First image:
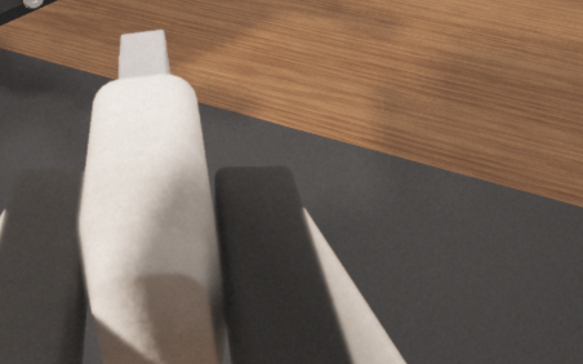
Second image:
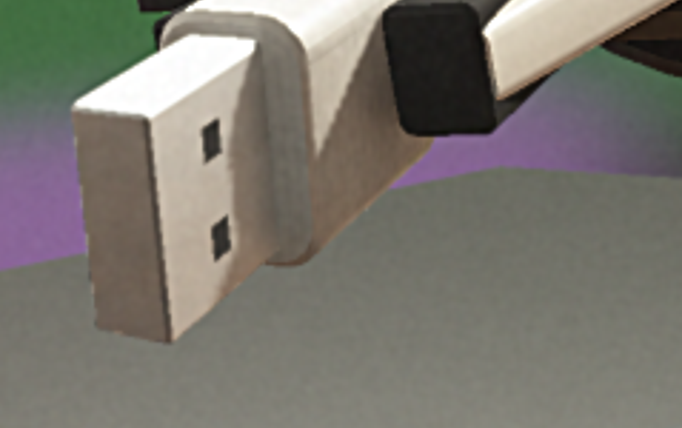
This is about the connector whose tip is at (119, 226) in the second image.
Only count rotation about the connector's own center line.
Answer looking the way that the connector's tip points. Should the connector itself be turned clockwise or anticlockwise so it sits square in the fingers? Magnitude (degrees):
6.4° clockwise
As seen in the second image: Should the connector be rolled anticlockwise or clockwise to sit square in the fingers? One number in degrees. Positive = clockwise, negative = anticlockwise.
-6.4
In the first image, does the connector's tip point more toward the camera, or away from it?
Away
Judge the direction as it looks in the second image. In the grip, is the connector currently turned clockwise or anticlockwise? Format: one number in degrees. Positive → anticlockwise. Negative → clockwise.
-6.4
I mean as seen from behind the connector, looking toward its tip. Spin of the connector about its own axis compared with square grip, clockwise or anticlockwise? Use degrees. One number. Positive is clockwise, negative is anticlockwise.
-6.4
